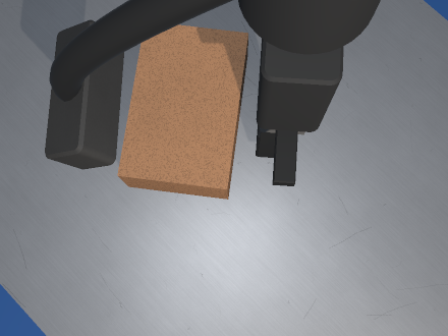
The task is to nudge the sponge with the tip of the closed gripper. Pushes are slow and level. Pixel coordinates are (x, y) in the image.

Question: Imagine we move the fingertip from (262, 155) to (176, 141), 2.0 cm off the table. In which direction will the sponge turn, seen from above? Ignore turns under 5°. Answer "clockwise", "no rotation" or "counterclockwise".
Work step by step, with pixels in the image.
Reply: In the image, it goes mostly left.
The center of mass is at (187, 111).
The push's line passes below the center of mass.
Pushing left, below the center of mass, turns it clockwise.
Answer: clockwise
